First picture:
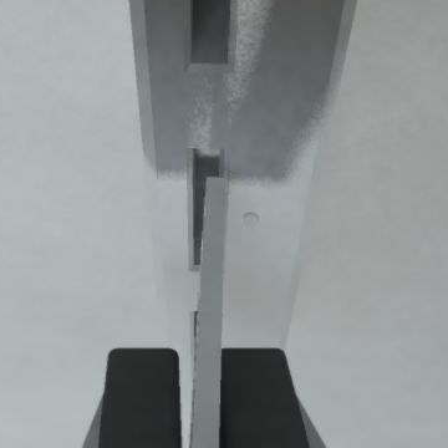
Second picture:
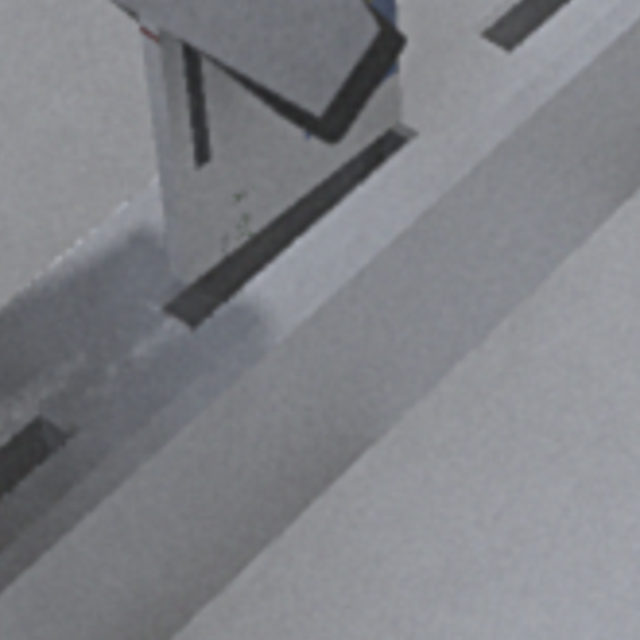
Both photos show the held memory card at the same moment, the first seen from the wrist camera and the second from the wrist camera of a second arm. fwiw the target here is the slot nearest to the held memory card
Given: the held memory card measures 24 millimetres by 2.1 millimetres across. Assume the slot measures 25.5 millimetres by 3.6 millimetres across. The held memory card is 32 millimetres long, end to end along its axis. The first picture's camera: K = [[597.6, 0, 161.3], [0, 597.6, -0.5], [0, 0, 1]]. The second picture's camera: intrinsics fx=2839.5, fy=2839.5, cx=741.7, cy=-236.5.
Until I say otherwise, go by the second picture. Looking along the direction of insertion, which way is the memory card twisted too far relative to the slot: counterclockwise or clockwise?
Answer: clockwise

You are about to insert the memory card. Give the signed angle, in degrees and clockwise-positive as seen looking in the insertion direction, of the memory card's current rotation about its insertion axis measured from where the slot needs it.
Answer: +2°

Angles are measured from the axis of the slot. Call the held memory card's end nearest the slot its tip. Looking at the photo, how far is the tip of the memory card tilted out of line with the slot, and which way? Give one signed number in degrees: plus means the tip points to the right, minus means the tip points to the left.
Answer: -3°

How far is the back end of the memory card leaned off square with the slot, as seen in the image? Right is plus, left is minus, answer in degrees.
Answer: 3°

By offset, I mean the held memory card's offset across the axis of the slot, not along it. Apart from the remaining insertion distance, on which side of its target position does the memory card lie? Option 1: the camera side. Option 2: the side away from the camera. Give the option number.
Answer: 2
